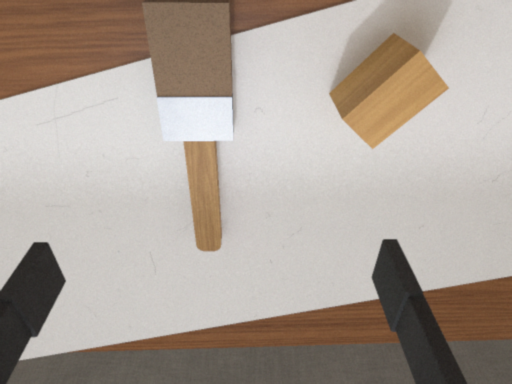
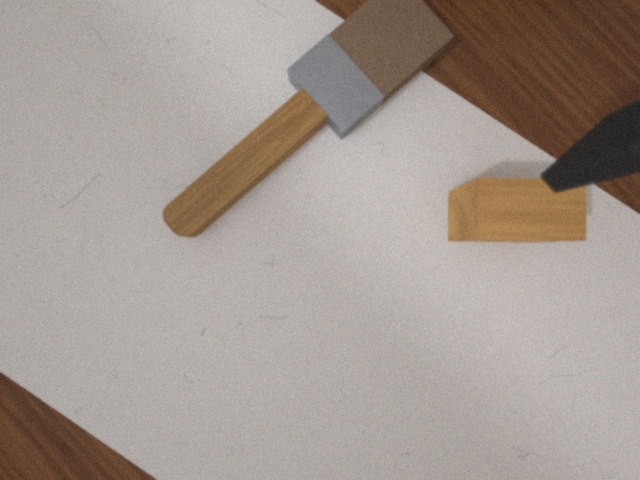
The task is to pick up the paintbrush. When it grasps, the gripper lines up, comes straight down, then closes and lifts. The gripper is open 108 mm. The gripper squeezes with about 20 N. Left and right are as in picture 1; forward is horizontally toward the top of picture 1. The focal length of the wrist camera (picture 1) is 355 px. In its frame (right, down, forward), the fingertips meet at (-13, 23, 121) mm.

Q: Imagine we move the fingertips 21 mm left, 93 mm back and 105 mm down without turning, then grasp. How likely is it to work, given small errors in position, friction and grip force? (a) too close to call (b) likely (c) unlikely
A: b
